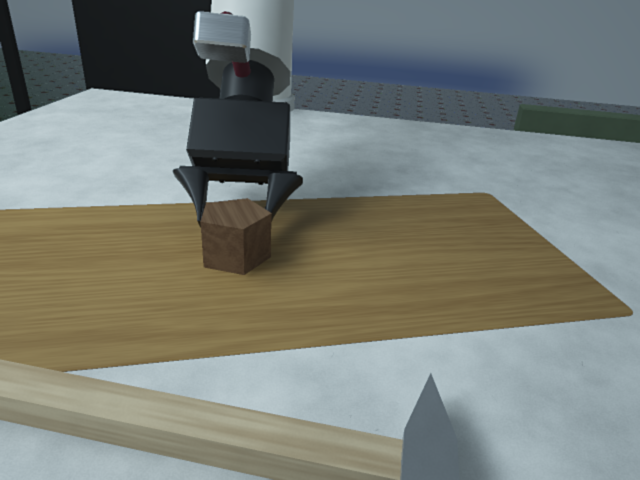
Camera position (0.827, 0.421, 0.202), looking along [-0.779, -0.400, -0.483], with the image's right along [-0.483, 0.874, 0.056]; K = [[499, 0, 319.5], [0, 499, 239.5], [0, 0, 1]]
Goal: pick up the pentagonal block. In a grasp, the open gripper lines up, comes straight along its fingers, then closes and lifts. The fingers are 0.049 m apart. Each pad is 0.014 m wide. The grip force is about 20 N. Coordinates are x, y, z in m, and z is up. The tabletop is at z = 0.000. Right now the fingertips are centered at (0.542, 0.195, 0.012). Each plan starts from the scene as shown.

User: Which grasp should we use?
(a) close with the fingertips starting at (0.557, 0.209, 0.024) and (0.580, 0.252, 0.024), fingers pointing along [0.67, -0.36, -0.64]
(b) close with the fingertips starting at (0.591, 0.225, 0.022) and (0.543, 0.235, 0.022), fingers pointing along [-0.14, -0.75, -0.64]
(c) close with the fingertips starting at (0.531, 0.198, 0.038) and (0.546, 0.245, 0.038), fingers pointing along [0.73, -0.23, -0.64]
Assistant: (b)
